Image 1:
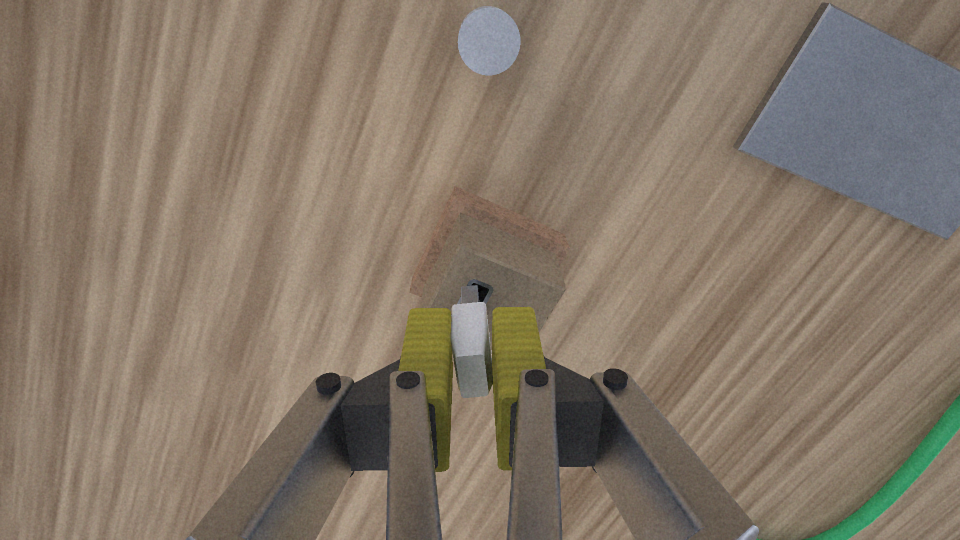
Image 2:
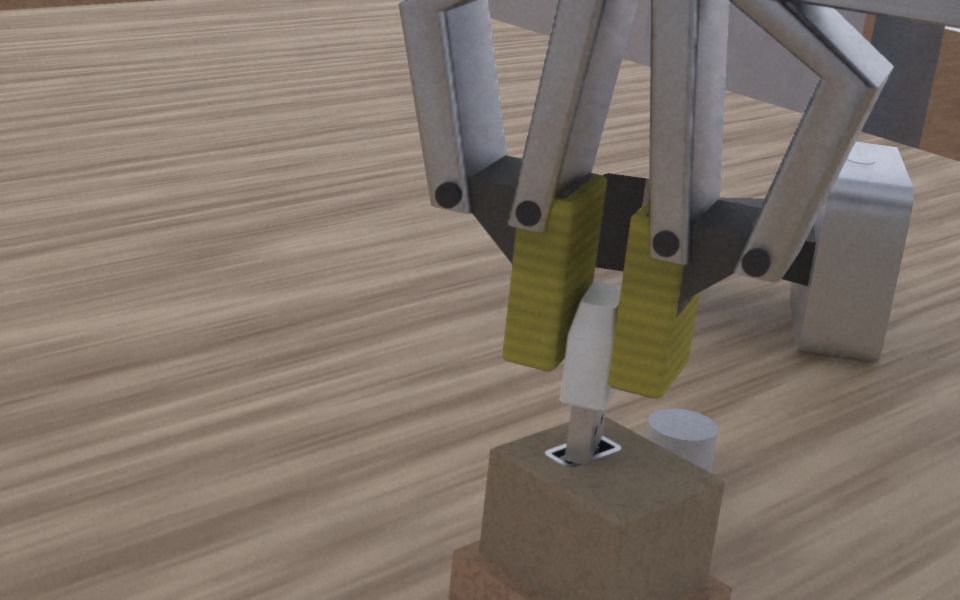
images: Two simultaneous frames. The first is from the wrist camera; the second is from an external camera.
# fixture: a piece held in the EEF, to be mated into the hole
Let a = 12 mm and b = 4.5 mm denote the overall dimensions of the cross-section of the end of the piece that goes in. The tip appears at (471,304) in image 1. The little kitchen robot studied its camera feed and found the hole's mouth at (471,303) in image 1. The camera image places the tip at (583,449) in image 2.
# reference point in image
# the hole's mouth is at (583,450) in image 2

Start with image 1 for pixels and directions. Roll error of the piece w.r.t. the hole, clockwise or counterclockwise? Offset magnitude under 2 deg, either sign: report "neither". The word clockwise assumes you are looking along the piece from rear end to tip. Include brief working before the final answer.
Across its tip, its midline runs from (463,305) to (479,303)
Matched to the hole, that would run from (464,301) to (478,307)
So it's rolled about 31° counterclockwise
Answer: Counterclockwise
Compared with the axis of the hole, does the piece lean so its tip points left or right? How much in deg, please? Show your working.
Tip at (471,304)
30 mm back along its center line: (472,373)
If it were straight, that would be at (472,373)
The difference has a component of 0.0 px left
At about 4.4 px/mm, that's 0.0 / 4.4 = 0.0 mm
Its rear end leans asin(0.0 / 30) = 0° that way
Answer: 0 deg
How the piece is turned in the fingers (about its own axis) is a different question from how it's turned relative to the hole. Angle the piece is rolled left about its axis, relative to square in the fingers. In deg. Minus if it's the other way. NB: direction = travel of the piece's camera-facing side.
6
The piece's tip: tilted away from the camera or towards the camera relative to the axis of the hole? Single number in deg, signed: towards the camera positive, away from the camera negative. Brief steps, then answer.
If it were straight, the piece would be seen about 32° from end-on
It's seen about 32° from end-on
Its rear end leans 32 - 32 = 0°
Answer: 0
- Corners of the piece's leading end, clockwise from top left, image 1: (460,286), (477,284), (481,321), (465,323)
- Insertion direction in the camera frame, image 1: [-0.02, -0.47, 0.88]
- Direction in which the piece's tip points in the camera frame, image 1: [-0.02, -0.47, 0.88]
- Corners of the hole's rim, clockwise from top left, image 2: (549,453), (596,436), (616,447), (569,464)
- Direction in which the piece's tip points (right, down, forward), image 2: [-0.10, 0.92, 0.37]
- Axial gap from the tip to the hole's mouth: 0.1 mm
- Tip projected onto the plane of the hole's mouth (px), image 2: (583,450)
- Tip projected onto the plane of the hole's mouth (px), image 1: (471,303)
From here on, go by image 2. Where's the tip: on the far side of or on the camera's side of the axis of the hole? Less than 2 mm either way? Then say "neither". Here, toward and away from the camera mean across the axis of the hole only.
neither
